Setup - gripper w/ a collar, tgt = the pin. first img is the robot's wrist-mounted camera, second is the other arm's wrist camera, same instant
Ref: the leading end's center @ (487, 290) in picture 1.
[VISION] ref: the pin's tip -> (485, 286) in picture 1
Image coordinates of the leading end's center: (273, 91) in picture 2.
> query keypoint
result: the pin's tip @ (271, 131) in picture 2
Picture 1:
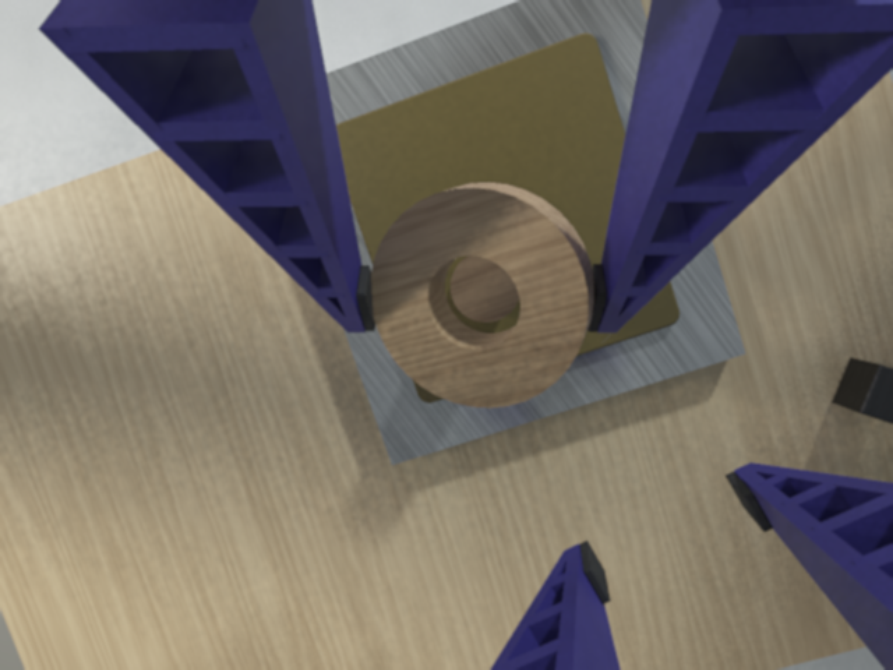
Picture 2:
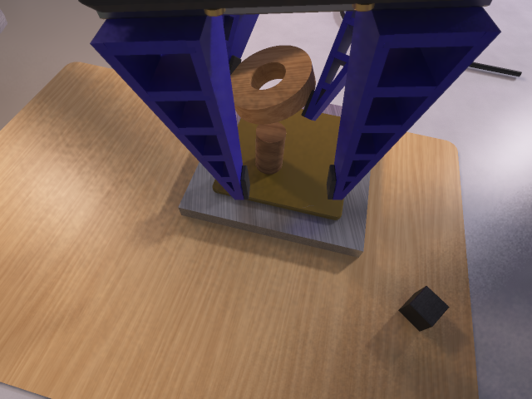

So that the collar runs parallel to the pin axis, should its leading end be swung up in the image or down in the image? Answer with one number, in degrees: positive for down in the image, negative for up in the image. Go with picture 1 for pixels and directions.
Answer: 12

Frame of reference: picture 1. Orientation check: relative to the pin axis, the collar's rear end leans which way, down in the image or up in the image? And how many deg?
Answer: down, 12 degrees

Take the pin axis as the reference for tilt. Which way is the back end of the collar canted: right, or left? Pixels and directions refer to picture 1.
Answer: It's canted left.

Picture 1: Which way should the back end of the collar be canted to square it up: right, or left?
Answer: It should be canted right.

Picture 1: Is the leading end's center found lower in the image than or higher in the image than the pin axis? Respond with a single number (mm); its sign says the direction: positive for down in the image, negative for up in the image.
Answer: 0

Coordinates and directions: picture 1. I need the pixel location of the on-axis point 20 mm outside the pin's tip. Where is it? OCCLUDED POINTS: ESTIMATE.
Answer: (486, 289)

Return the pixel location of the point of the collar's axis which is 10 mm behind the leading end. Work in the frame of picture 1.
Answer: (475, 301)

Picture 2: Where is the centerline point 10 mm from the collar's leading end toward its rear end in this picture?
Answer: (268, 78)

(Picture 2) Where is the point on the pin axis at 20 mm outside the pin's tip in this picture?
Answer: (272, 109)

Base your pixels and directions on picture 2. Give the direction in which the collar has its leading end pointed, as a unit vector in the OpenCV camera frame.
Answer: [0.31, 0.47, 0.82]

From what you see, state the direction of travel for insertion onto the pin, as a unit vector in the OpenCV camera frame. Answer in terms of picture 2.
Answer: [-0.05, 0.53, 0.85]

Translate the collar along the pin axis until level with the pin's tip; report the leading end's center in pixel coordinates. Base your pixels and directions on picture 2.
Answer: (271, 131)

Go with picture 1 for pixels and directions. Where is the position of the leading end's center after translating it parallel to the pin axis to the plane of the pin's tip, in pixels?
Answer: (486, 286)

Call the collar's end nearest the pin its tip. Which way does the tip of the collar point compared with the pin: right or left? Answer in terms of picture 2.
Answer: Right
